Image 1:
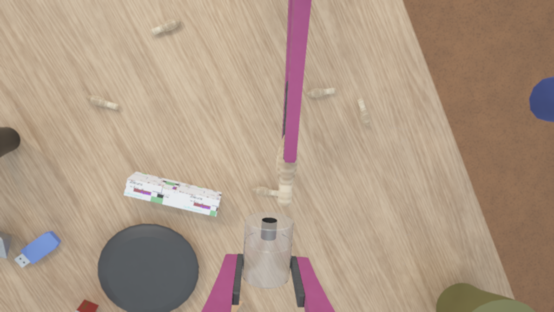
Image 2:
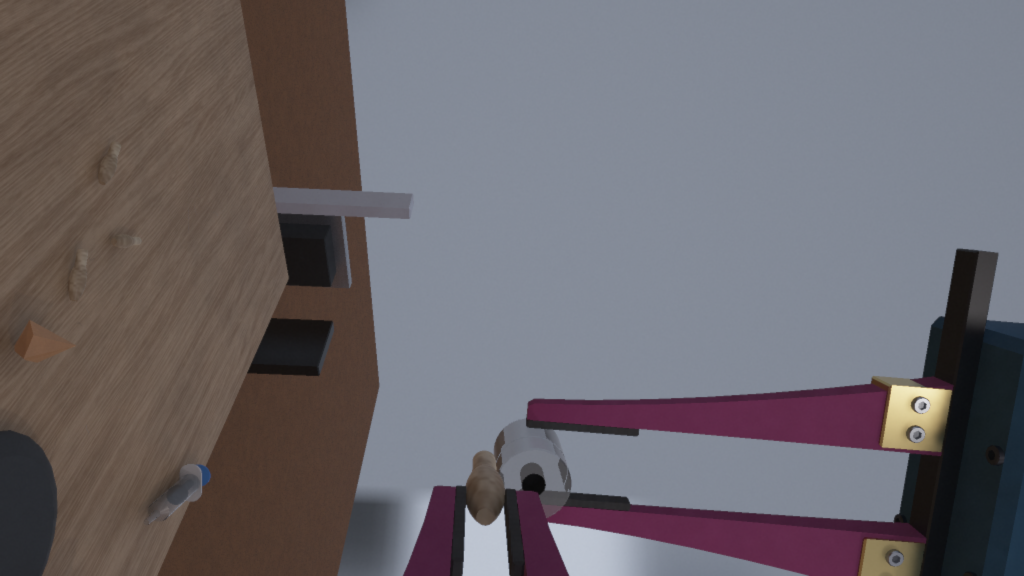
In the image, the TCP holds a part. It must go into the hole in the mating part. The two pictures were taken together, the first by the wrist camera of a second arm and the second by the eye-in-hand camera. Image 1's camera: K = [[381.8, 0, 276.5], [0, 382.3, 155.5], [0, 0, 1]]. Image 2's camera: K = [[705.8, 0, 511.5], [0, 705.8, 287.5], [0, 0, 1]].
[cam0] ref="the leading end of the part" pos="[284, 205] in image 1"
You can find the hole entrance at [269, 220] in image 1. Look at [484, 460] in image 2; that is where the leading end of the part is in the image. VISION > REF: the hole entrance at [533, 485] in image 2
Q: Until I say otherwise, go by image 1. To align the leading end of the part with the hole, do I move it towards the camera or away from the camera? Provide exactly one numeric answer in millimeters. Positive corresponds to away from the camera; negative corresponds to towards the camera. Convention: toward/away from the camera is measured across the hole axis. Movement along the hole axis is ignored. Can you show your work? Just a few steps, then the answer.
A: Image 1: tip at [284, 205], hole at [269, 220]
Image 2: tip at [484, 460], hole at [533, 485]
Let g be the gap along the axis, d the offset away from image 1's camera, and s the offset to the right in image 1
s ≈ 5.5 mm
In image 1 it looks 6.6 mm out along the axis: 0.93 g + 0.36 d - 0.01 s = 6.6
In image 2 it looks -10.8 mm across the axis (right is positive): -0.94 d + 0.33 s = -10.8
Solving: g = 2.0 mm, d = 13.4 mm
Answer: -13.4
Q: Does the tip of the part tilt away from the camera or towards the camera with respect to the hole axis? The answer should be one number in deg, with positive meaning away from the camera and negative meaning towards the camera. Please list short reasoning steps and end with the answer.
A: If it were straight, the part would be seen about 71° from end-on
It's seen about 71° from end-on
Its back end leans 71 - 71 = 0°
Answer: 0
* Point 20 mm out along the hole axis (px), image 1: [272, 170]
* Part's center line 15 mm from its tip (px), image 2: [484, 486]
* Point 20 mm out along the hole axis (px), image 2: [540, 522]
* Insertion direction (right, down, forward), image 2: [-0.05, -0.14, 0.99]
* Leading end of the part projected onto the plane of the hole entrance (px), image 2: [484, 457]
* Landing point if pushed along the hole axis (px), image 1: [283, 209]
